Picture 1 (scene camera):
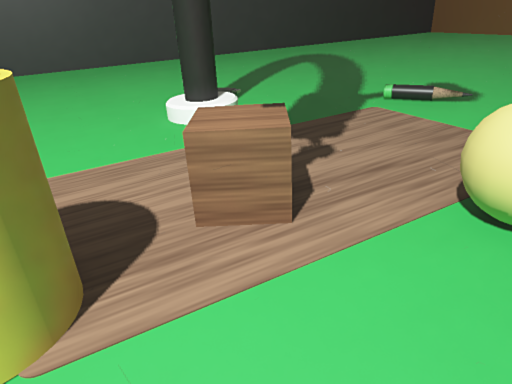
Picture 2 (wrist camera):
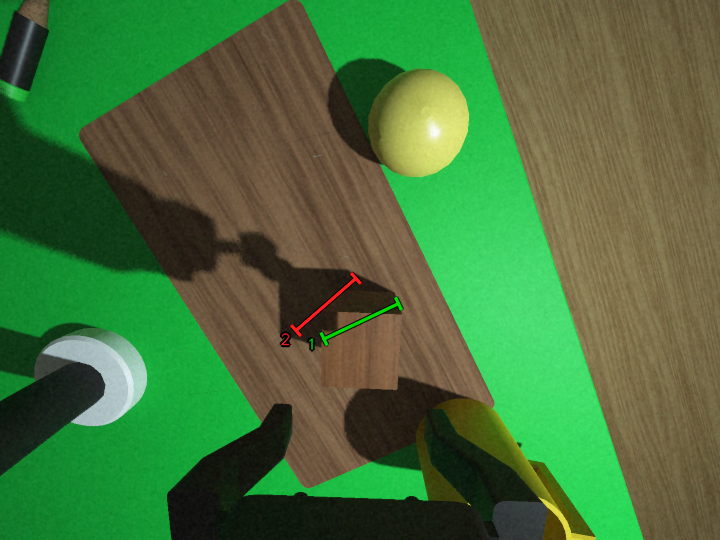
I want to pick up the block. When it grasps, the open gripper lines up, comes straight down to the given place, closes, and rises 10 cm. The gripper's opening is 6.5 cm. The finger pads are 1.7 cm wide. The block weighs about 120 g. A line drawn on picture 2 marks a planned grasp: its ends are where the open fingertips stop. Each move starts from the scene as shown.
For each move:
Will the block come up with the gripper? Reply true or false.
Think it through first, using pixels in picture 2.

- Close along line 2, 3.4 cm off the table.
Open fingertips: (296, 330) and (355, 278)
Way in: clear.
The fingers overlap it by 2.6 cm from their tips.
They meet a corner or a slope.
That's too steep for friction to hold.
Answer: false

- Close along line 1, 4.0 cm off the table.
Open fingertips: (323, 338) and (398, 303)
Way in: a finger hits the block at (324, 360).
Answer: false
